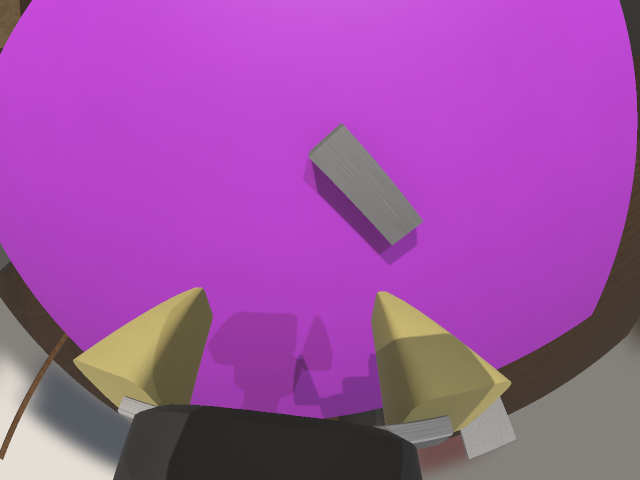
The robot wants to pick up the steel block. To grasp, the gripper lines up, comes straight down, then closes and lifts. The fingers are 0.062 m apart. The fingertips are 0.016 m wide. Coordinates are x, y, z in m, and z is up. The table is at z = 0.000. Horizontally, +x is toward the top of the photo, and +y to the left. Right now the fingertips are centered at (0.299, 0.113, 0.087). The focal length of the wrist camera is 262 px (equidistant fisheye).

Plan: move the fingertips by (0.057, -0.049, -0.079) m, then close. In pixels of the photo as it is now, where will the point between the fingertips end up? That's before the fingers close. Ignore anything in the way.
(386, 122)

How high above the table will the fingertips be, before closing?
0.008 m

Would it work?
No
